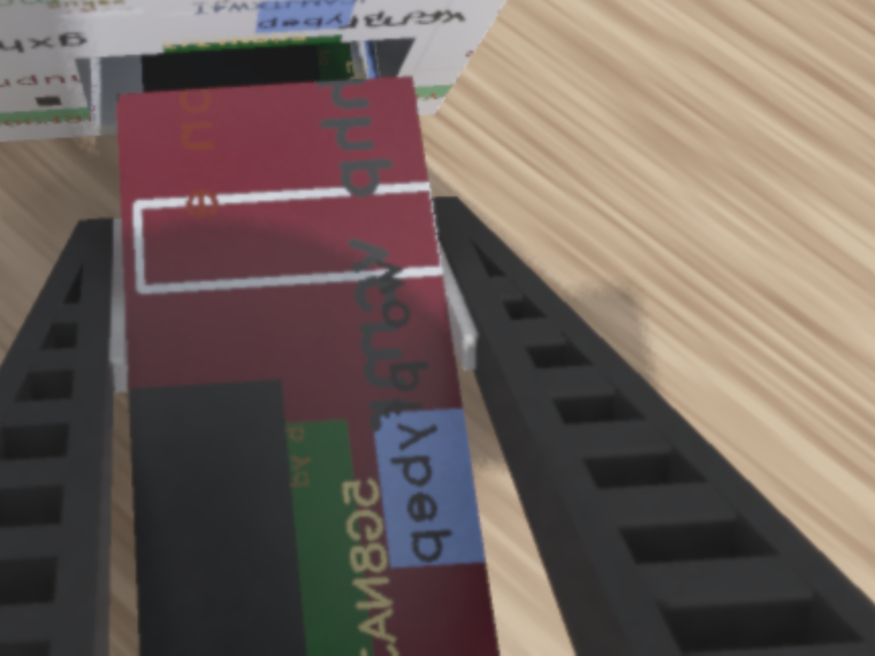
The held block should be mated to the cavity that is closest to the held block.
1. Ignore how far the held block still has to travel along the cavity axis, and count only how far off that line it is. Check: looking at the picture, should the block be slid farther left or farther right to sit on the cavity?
Farther left
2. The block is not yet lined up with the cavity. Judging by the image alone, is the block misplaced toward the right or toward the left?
Toward the right
